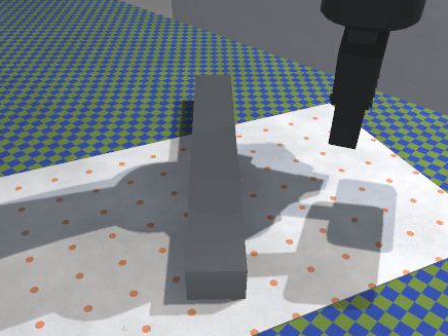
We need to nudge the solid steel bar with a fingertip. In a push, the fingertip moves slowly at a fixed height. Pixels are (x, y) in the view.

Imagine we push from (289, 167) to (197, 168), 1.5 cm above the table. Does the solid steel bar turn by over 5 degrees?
Yes
